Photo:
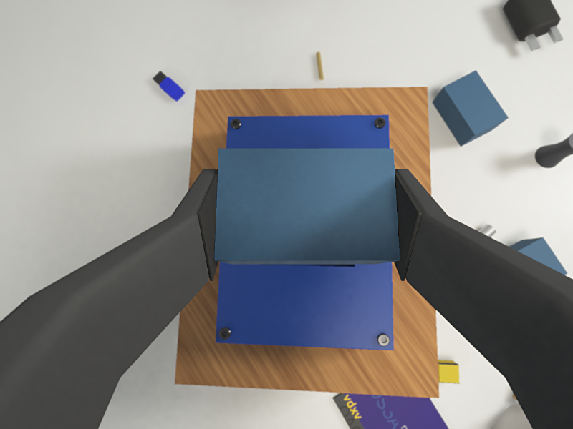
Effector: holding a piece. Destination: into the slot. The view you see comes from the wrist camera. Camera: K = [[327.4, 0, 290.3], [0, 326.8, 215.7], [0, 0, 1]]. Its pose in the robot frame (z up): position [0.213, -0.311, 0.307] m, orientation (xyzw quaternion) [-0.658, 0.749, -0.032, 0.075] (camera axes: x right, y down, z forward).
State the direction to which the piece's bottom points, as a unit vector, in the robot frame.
[-0.03, 0.07, -1.00]
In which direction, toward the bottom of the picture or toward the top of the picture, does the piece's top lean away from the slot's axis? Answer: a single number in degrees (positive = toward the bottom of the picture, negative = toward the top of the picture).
-2
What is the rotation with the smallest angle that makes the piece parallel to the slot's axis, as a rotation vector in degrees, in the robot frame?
[-4, -2, 0]
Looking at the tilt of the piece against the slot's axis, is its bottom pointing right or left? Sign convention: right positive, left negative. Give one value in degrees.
-4
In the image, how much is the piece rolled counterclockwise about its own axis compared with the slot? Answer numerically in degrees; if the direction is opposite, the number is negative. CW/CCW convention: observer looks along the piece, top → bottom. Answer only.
1
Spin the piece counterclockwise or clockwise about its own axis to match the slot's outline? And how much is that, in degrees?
Clockwise, 1°
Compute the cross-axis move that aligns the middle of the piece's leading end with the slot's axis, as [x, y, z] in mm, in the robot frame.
[0.3, 0.1, 0.0]
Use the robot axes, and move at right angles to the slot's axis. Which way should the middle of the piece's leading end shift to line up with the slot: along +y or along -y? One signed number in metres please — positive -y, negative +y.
-0.0001
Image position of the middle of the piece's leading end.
(303, 219)
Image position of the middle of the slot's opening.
(306, 234)
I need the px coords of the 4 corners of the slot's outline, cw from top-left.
(260, 203), (354, 204), (354, 267), (258, 264)
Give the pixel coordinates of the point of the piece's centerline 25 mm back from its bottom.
(305, 205)
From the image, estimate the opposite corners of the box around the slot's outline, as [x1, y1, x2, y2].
[258, 203, 354, 267]
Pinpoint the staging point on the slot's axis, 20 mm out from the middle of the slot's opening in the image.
(305, 230)
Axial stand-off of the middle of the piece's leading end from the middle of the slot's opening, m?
Hard to tell from nearly end-on: probably 0.0560 to 0.0750 m. A look from the side would help.
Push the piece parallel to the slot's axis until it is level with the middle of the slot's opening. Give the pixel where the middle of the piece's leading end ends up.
(306, 234)
